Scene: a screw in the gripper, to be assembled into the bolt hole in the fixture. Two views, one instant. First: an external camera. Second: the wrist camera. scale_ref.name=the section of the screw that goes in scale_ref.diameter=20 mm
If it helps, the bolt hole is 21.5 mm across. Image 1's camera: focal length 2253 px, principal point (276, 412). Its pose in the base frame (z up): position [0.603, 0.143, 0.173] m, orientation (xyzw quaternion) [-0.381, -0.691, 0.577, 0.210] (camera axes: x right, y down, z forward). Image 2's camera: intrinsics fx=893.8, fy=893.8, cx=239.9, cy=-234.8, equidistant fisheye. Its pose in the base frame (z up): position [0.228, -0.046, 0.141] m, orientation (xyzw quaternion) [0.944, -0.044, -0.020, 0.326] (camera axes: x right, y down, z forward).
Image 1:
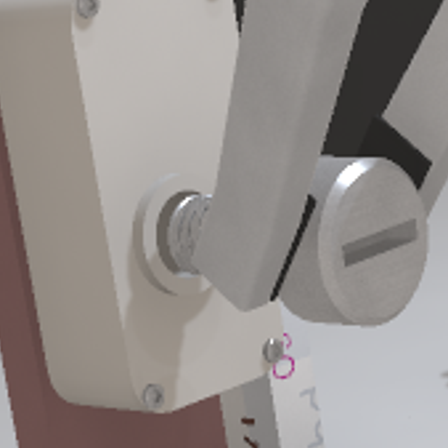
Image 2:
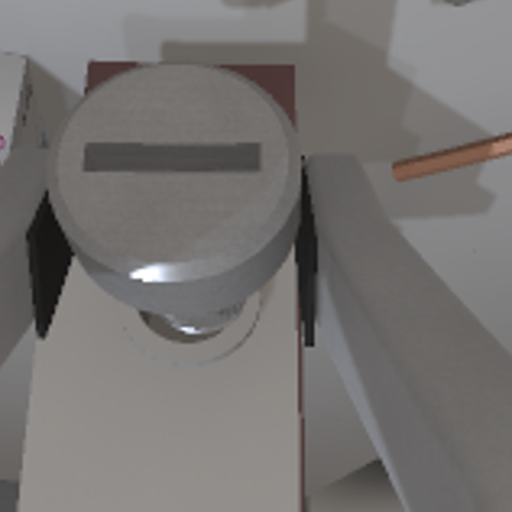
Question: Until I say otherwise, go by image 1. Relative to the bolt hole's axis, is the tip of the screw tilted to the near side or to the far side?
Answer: Near side
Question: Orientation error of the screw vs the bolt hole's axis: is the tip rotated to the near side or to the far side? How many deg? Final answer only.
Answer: Near side, 2°
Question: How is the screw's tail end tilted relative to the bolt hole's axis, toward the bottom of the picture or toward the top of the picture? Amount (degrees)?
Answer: Down, 1°
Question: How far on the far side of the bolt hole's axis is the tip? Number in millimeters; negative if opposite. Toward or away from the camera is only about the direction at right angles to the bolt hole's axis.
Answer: -3
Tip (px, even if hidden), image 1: (194, 234)
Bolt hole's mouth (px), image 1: (188, 234)
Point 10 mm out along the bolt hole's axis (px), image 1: (216, 235)
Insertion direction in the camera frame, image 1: [-0.71, -0.07, 0.70]
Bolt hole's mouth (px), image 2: (187, 295)
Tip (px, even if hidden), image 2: (200, 290)
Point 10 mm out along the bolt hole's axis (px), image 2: (184, 280)
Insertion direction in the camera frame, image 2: [0.00, 0.79, 0.62]
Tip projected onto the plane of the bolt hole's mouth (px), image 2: (201, 298)
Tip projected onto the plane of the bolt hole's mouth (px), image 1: (179, 234)
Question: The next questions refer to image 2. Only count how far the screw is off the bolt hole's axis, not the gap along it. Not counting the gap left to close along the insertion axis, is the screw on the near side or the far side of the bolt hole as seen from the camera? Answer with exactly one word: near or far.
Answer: near
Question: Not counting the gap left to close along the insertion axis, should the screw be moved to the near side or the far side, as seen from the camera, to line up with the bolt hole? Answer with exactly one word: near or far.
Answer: far
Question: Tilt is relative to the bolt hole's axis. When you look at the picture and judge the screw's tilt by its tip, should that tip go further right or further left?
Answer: The tip should go further left.
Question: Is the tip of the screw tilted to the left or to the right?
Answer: The tip is tilted to the right.
